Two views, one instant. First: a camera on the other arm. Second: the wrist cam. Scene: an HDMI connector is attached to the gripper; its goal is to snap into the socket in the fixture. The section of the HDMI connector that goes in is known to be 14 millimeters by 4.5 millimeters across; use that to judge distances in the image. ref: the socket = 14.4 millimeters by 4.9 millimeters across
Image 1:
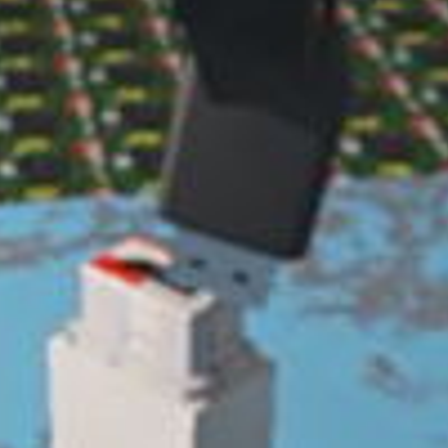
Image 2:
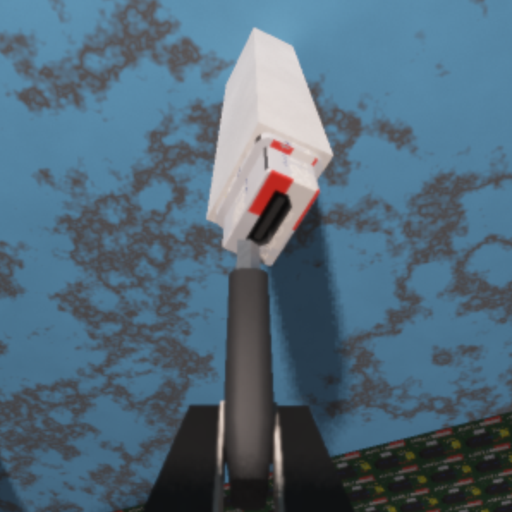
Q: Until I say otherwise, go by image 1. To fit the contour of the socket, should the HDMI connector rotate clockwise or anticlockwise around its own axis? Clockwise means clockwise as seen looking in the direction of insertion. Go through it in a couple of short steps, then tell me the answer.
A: Across its leading end, its midline runs from (168, 273) to (266, 305)
Matched to the socket, that would run from (179, 264) to (255, 314)
So it's rolled about 26° anticlockwise
So: Clockwise
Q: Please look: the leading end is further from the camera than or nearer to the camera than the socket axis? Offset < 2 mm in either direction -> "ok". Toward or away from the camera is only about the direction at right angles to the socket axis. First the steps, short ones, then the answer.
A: Image 1: leading end at (216, 289), socket at (161, 275)
Image 2: leading end at (248, 261), socket at (269, 221)
Let g be the gap along the axis, d the offset away from image 1's camera, and s the offset to the right in image 1
s ≈ 7.5 mm
In image 1 it looks -1.9 mm out along the axis: 0.88 g + 0.48 d - 0.01 s = -1.9
In image 2 it looks -4.9 mm across the axis (right is positive): 0.98 d + 0.19 s = -4.9
Solving: g = 1.4 mm, d = -6.5 mm
So: Nearer
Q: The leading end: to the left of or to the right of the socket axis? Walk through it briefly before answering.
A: Leading end at (216, 289), socket at (161, 275)
Gap along the axis ≈ 1.5 mm
Pushed straight in, it lands at (216, 298)
Its miss has a component of 55.0 px to the right
Scale that way ≈ 7.31 px/mm
Offset = 55.0 / 7.31 = 7.5 mm
So: Right
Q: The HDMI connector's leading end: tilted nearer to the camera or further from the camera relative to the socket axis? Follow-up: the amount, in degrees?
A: 3° further
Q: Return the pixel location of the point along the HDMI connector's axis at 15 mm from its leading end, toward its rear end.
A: (241, 192)
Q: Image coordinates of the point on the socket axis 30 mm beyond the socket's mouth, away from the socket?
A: (161, 69)
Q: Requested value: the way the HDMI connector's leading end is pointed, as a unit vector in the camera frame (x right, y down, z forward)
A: [-0.16, 0.79, 0.59]
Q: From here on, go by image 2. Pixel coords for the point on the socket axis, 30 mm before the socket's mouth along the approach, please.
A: (278, 348)
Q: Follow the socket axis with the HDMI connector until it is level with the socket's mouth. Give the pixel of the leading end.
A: (248, 256)
